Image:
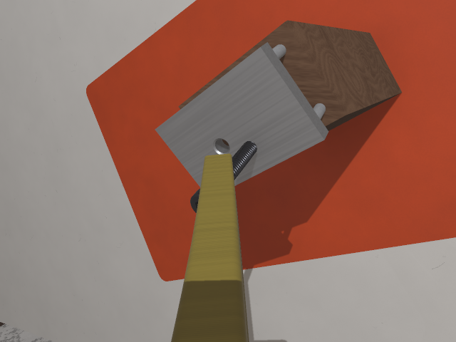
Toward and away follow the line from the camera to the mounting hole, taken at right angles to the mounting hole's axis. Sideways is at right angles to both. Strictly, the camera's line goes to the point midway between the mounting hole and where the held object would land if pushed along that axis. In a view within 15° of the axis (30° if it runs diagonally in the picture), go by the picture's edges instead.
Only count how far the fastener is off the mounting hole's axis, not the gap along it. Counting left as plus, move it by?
9.0 mm
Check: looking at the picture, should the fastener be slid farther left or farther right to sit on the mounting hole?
Farther left
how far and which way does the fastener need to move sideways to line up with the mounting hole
9.0 mm left
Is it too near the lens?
Yes
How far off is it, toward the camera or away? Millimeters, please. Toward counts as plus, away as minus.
+11.5 mm
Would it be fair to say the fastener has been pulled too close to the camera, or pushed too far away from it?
pulled
